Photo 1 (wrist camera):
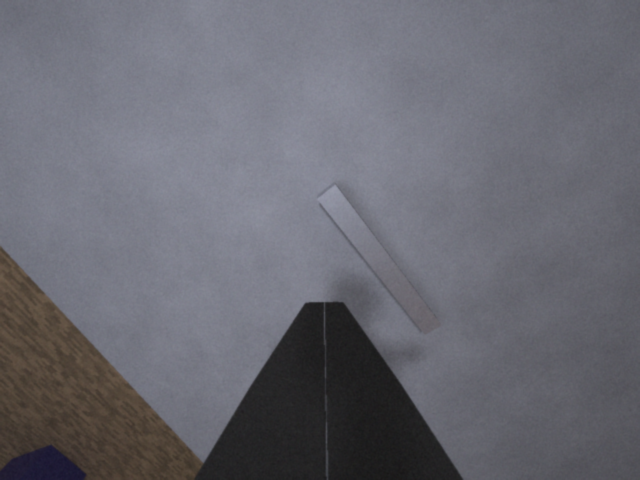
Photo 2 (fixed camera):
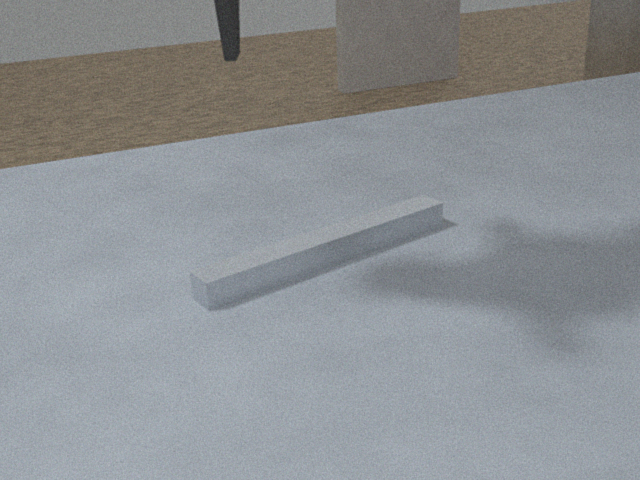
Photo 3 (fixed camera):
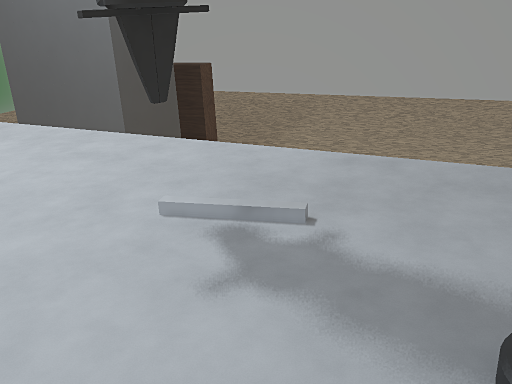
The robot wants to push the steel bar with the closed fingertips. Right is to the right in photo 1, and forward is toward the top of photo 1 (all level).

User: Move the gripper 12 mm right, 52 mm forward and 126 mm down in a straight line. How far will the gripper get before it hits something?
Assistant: About 131 mm
